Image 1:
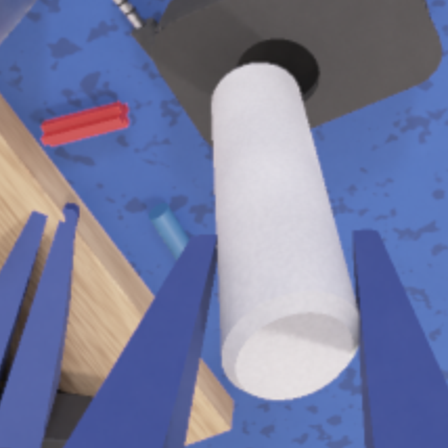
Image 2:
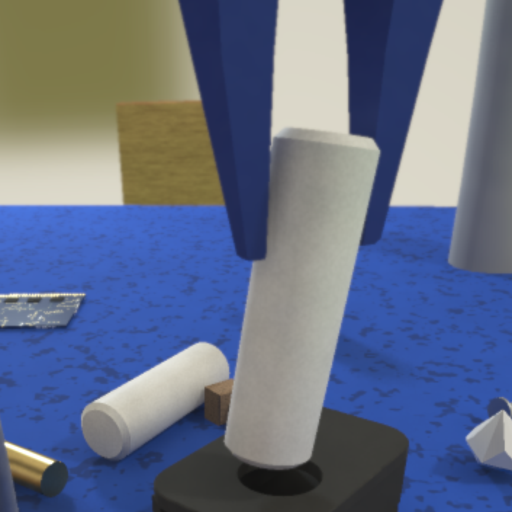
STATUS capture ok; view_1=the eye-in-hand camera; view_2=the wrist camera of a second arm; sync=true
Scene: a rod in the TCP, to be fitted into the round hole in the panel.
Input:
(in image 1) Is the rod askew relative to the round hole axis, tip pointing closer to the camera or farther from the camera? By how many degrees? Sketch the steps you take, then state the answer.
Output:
If it were straight, the rod would be seen about 34° from end-on
It's seen about 33° from end-on
Its rear end leans 34 - 33 = 1° closer to the camera, so its tip points farther from the camera
=> 1 degree farther
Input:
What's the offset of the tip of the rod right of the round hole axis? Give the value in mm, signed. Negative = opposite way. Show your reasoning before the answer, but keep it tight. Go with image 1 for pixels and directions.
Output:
Tip at (255, 97), round hole at (277, 75)
Gap along the axis ≈ 7.9 mm
Pushed straight in, it lands at (258, 80)
Its miss has a component of 18.5 px left
Scale that way ≈ 3.77 px/mm
Offset = 18.5 / 3.77 = 4.9 mm
=> -4.9
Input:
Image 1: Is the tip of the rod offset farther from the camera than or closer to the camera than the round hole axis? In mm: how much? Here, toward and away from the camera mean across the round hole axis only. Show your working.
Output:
Image 1: tip at (255, 97), round hole at (277, 75)
Image 2: tip at (266, 453), round hole at (279, 473)
Let g be the gap along the axis, d the offset away from image 1's camera, and s the offset to the right in image 1
s ≈ -4.9 mm
In image 1 it looks 5.9 mm out along the axis: 0.54 g + 0.84 d + 0.02 s = 5.9
In image 2 it looks 4.9 mm out along the axis: 0.87 g - 0.46 d + 0.21 s = 4.9
Solving: g = 7.9 mm, d = 2.1 mm
=> 2.1 mm farther
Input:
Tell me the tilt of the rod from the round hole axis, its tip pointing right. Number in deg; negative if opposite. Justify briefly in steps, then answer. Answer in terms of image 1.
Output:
Tip at (255, 97)
50 mm back along its center line: (278, 247)
If it were straight, that would be at (231, 254)
The difference has a component of 45.9 px right
At about 5.47 px/mm, that's 45.9 / 5.47 = 8.4 mm
Its rear end leans asin(8.4 / 50) = 10° that way, so its tip points left
=> -10
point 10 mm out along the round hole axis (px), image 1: (275, 97)
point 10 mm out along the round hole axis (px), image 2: (281, 439)
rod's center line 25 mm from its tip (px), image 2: (284, 357)
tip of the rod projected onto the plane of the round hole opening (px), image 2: (265, 480)
